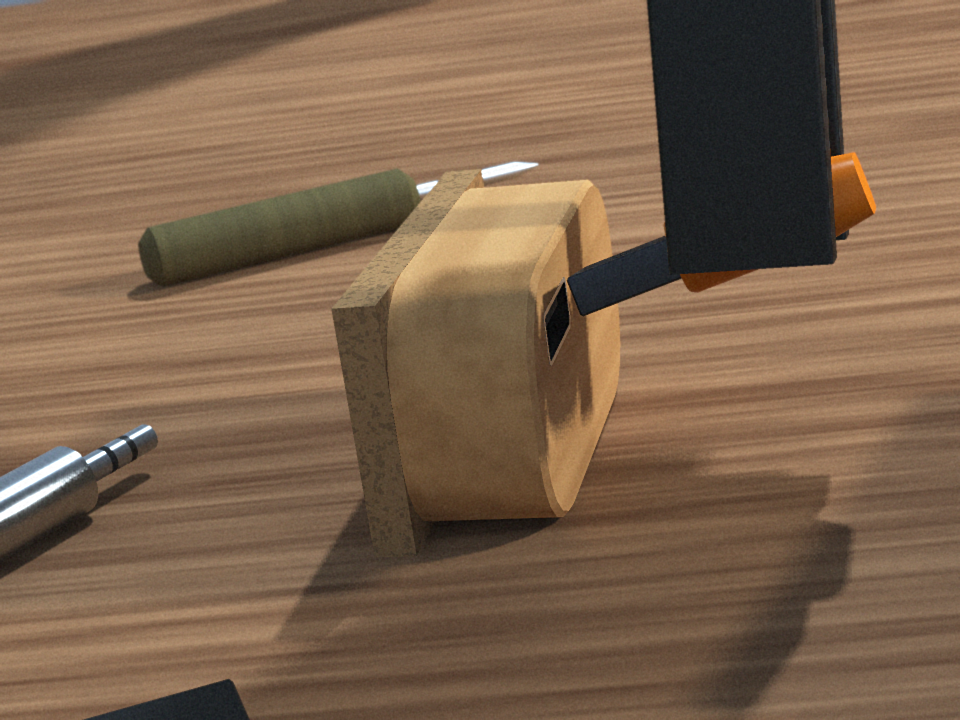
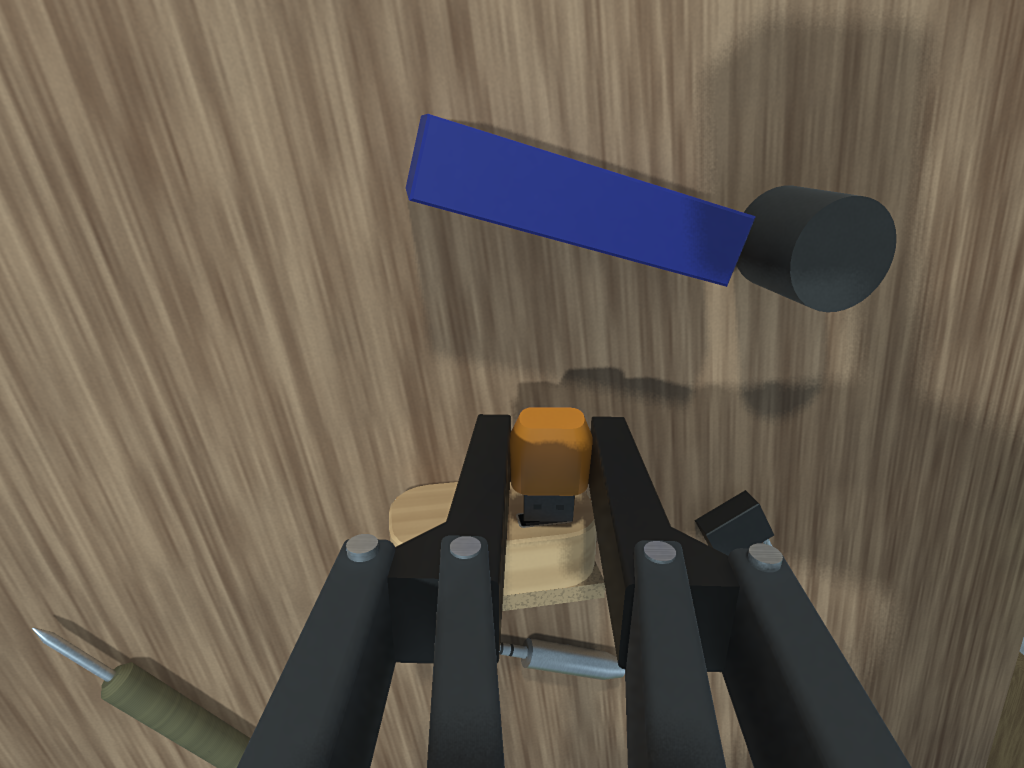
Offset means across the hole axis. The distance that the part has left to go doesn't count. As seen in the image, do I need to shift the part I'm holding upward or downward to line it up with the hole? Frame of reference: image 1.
downward

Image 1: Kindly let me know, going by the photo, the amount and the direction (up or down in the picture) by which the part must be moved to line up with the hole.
Down, 3.0 mm

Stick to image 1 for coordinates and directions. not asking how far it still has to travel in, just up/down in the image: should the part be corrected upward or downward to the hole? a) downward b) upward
a

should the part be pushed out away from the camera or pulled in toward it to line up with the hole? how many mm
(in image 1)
pushed out away from the camera, 1.2 mm

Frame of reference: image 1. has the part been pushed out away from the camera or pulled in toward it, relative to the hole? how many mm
pulled in toward the camera, 1.2 mm

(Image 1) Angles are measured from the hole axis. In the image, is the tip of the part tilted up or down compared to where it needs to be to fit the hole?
down

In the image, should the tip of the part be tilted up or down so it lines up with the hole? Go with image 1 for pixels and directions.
up
